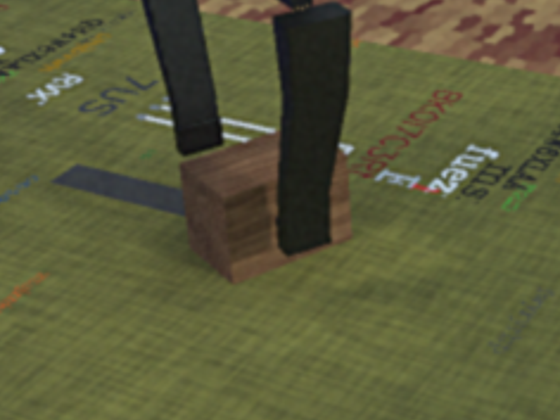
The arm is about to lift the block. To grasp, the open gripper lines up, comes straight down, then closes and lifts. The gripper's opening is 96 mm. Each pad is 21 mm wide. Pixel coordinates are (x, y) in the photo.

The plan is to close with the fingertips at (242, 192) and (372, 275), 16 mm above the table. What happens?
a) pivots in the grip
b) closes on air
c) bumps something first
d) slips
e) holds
e
